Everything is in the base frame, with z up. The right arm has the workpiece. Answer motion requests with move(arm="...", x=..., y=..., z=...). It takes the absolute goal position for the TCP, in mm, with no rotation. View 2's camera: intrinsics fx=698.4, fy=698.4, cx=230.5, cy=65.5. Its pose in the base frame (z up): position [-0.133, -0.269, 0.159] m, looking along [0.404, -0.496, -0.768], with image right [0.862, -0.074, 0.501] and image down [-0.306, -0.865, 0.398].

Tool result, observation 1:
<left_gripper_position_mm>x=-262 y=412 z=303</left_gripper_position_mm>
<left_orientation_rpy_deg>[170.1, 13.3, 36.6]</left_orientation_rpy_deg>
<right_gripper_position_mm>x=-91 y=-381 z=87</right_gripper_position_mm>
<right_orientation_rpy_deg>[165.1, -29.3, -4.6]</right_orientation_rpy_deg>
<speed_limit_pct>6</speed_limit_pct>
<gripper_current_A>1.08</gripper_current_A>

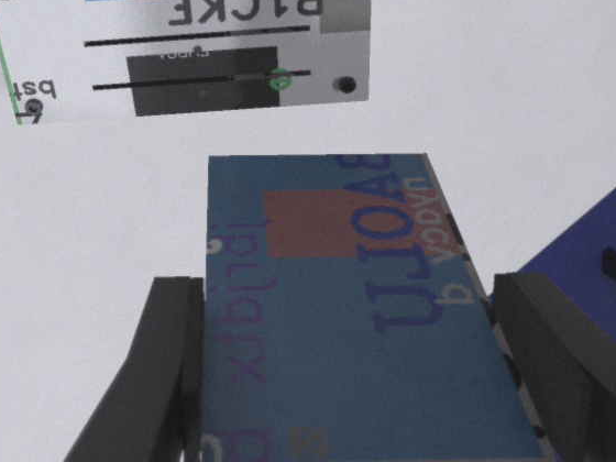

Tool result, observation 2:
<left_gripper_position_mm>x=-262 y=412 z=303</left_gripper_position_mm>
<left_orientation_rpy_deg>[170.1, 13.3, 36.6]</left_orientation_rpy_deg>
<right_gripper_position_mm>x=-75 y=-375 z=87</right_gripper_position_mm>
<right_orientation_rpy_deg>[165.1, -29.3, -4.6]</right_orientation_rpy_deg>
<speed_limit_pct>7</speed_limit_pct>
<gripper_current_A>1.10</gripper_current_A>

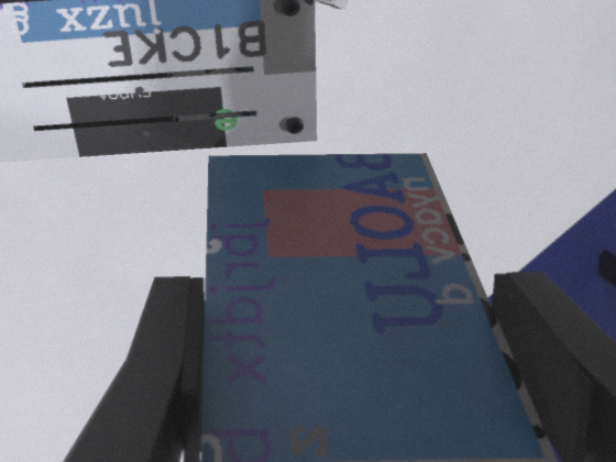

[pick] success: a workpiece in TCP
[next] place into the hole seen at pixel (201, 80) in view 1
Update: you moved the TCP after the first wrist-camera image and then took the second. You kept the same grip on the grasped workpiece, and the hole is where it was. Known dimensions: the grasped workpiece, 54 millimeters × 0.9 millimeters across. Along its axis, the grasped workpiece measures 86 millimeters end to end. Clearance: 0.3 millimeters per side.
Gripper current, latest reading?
1.10 A
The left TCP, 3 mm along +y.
move(arm="left", x=-262, y=415, z=303)
